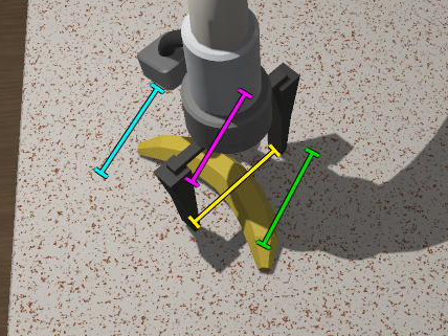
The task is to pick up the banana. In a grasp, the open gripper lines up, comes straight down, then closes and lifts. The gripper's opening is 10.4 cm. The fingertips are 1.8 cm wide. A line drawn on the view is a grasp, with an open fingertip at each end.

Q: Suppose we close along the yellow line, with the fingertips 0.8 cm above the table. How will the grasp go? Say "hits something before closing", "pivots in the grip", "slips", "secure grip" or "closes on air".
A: secure grip
